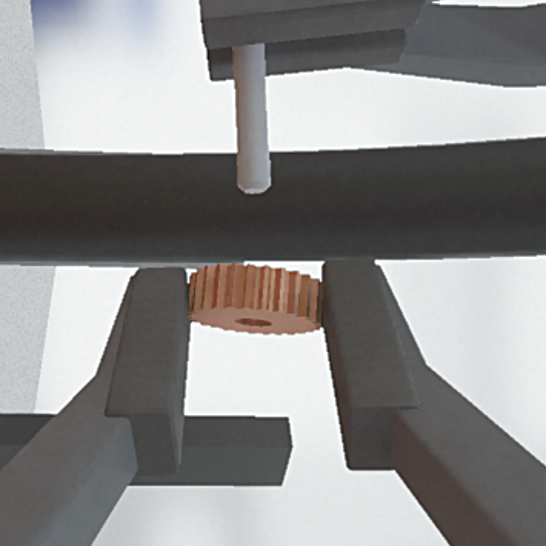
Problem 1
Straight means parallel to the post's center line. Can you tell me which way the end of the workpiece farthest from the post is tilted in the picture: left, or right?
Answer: Left

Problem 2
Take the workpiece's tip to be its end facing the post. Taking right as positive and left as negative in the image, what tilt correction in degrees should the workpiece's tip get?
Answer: -7°

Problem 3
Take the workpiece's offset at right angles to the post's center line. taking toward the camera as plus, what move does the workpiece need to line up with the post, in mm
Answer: +1.8 mm

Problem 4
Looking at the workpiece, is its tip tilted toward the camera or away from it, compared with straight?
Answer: away

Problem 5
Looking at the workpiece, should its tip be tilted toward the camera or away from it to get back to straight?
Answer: toward

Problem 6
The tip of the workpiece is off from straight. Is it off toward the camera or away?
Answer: away
